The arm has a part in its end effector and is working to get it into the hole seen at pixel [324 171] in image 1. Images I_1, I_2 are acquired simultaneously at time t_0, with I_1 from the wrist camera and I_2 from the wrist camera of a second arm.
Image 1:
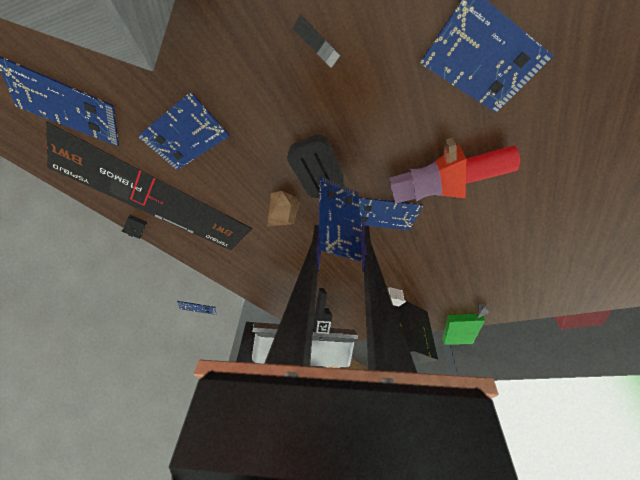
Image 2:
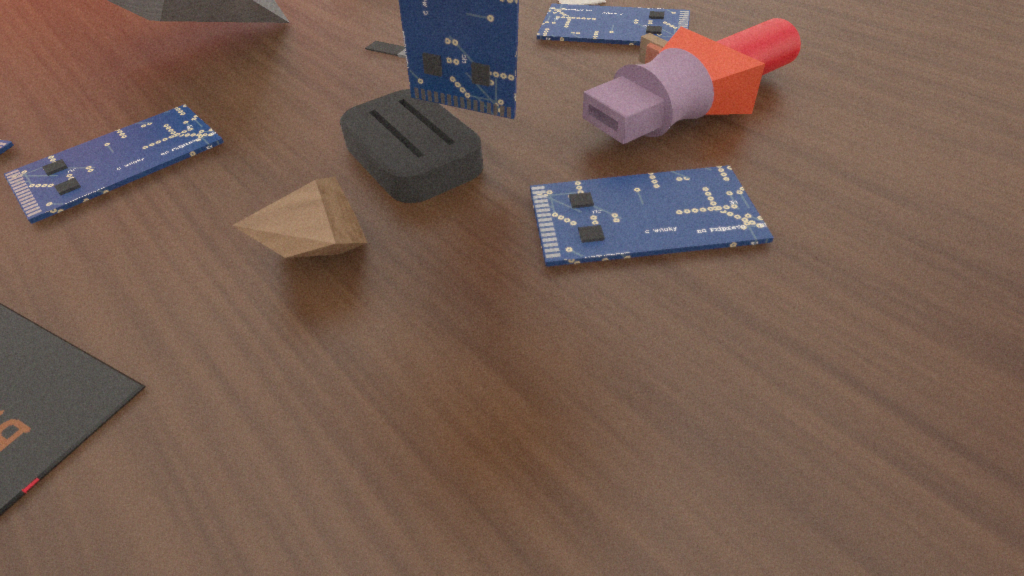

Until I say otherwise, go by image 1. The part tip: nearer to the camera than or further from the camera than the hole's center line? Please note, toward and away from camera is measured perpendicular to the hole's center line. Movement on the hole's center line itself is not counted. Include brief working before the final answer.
Image 1: leading end at [339, 184], hole at [324, 171]
Image 2: leading end at [462, 107], hole at [425, 120]
Let g be the gap along the axis, d the offset away from image 1's camera, and s the offset to the right in image 1
s ≈ 11.2 mm
In image 1 it looks 8.2 mm out along the axis: 0.59 g + 0.81 d - 0.04 s = 8.2
In image 2 it looks 2.3 mm out along the axis: 0.87 g - 0.5 d + 0.01 s = 2.3
Solving: g = 6.1 mm, d = 6.2 mm
Answer: further
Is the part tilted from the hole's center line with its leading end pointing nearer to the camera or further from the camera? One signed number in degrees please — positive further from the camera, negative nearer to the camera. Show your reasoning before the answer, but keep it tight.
Leading end at [339, 184]
50 mm back along its center line: [341, 245]
If it were straight, that would be at [338, 238]
The difference has a component of 6.7 px further from the camera
At about 1.04 px/mm, that's 6.7 / 1.04 = 6.4 mm
Its tail end leans asin(6.4 / 50) = 7° that way, so its leading end points nearer to the camera
Answer: -7
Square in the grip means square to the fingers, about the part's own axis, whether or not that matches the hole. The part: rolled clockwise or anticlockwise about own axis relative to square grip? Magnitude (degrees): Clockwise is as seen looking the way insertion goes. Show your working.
Across its leading end, its midline runs from [320, 177] to [357, 192]
Square in the fingers, that would run from [317, 185] to [361, 184]
So it's rolled about 32° clockwise
Answer: 32° clockwise
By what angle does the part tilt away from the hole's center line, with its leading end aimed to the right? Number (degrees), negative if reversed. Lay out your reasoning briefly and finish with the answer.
Leading end at [339, 184]
50 mm back along its center line: [341, 245]
If it were straight, that would be at [338, 238]
The difference has a component of 3.5 px to the right
At about 1.67 px/mm, that's 3.5 / 1.67 = 2.1 mm
Its tail end leans asin(2.1 / 50) = 2° that way, so its leading end points to the left
Answer: -2
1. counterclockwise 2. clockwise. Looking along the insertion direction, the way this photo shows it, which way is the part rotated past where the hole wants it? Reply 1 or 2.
1
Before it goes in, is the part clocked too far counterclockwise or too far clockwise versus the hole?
counterclockwise
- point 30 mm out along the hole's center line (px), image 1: [322, 200]
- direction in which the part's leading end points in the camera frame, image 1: [0.01, -0.85, 0.52]
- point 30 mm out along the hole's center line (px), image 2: [408, 20]
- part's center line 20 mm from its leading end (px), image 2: [459, 43]
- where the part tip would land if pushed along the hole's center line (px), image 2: [464, 126]
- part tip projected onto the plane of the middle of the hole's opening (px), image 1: [339, 179]
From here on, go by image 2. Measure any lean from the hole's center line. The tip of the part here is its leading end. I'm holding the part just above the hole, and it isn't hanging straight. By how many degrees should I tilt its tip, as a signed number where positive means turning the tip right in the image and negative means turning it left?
3°
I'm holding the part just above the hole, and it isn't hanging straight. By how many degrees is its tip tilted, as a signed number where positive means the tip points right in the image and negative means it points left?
-3°
